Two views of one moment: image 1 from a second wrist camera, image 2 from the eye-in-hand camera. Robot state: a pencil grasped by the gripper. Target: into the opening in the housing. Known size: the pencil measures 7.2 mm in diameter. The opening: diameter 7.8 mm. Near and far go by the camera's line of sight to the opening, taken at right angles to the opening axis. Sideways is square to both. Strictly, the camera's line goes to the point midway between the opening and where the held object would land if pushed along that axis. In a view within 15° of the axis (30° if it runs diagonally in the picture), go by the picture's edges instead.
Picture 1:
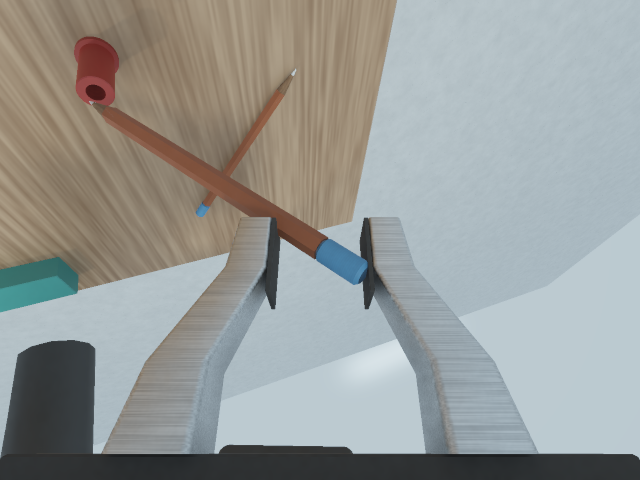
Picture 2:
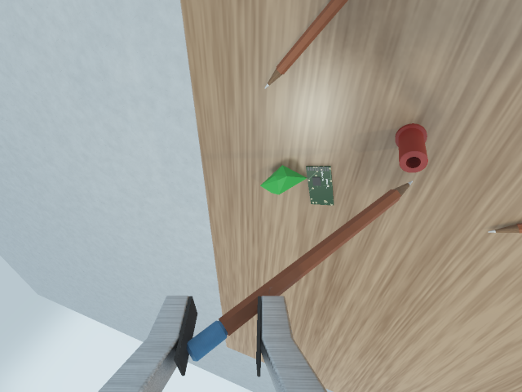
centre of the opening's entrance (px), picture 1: (95, 92)
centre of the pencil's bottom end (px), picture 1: (89, 101)
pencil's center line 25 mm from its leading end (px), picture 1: (121, 121)
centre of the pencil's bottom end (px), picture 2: (412, 181)
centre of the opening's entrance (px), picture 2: (413, 162)
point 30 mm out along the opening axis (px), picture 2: (416, 192)
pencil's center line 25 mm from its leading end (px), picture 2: (386, 201)
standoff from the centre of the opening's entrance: 14 mm
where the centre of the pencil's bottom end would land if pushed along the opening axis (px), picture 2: (410, 168)
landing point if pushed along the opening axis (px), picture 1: (90, 84)
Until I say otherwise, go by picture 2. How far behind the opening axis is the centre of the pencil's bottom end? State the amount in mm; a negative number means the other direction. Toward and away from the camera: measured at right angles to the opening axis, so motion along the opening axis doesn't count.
+4
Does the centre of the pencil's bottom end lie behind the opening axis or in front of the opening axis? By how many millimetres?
4 mm behind
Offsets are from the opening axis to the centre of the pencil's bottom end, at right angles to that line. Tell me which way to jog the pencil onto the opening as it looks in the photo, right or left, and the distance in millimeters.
Right, 2 millimeters
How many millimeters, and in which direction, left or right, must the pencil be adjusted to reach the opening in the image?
2 mm, right
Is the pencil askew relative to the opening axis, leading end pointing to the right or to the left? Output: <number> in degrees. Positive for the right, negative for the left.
+31
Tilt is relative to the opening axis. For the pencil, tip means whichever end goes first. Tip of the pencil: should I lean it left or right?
Left.
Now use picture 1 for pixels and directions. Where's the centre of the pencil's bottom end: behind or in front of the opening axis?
in front
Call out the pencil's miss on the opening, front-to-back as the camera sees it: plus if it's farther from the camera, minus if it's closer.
-4 mm
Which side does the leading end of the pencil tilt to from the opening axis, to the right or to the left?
left
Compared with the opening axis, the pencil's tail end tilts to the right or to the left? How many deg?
25 deg right
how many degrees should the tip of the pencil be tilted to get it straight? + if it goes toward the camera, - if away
+20°
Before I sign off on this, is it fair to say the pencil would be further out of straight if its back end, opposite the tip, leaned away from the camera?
No
